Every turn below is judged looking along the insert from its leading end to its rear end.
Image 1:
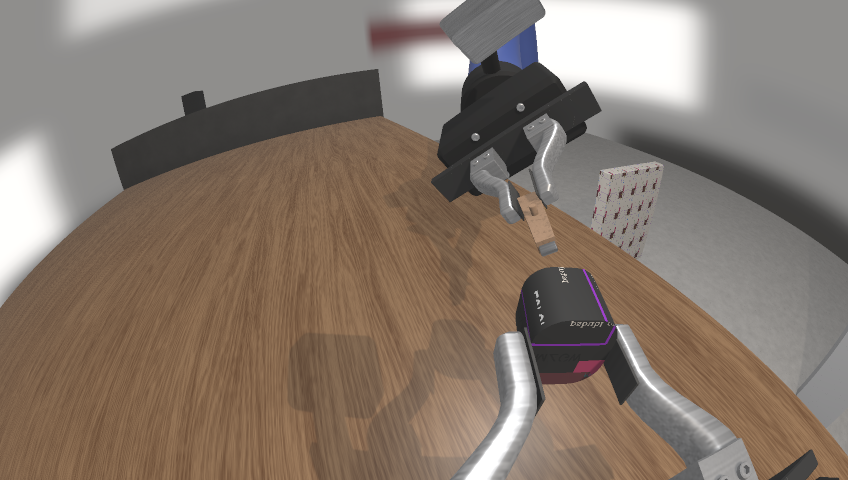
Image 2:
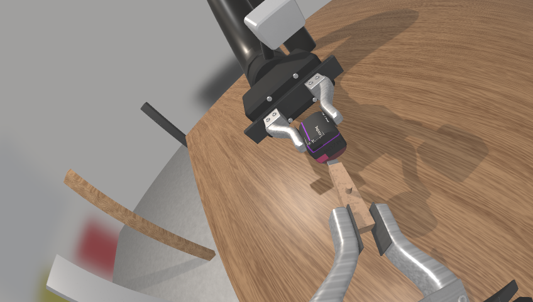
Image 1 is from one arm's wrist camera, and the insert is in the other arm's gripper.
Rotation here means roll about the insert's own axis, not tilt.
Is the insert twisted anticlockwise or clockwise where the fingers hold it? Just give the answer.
Clockwise
